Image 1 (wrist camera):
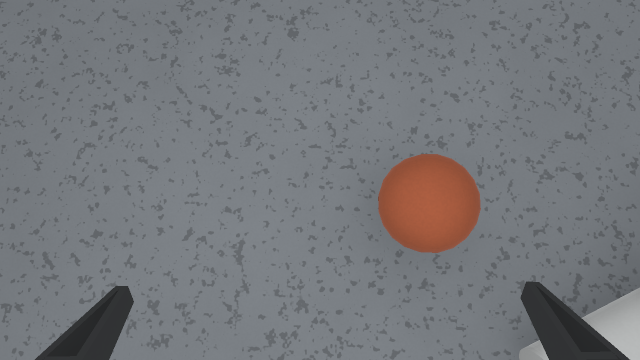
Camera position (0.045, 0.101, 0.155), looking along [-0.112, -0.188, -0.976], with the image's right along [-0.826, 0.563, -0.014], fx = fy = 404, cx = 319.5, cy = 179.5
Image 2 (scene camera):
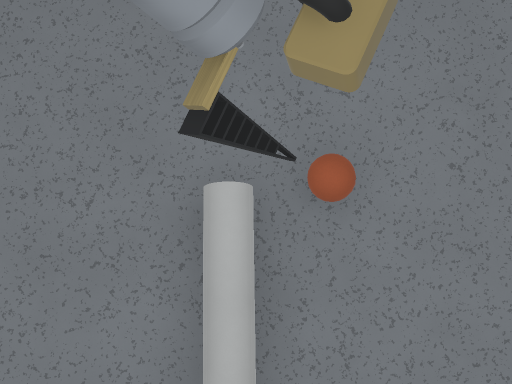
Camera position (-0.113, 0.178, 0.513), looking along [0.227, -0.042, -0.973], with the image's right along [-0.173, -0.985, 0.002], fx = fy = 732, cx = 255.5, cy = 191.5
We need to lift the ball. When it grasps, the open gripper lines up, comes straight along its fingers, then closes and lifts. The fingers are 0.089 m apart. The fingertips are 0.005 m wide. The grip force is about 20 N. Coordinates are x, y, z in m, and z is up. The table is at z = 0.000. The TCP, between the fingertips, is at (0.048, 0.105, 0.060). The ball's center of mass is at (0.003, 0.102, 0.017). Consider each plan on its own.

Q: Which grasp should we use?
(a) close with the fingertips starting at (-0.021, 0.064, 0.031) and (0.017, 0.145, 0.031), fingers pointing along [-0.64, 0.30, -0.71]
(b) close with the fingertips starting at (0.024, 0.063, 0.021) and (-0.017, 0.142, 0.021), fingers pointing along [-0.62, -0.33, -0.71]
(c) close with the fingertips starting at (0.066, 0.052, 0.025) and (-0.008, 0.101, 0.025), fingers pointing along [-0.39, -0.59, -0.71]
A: (b)

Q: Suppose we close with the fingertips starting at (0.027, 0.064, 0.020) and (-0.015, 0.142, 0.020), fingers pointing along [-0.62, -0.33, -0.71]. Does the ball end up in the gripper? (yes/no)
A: yes

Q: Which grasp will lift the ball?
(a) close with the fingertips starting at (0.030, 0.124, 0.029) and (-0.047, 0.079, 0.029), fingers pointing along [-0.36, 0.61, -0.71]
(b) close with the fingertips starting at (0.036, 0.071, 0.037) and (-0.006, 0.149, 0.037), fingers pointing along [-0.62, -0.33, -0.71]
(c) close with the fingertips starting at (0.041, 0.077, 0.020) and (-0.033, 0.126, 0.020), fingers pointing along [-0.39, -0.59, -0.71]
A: (c)

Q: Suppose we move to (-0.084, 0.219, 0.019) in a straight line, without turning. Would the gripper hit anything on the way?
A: Yes.

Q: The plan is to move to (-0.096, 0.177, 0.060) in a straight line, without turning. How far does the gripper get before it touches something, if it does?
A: All the way
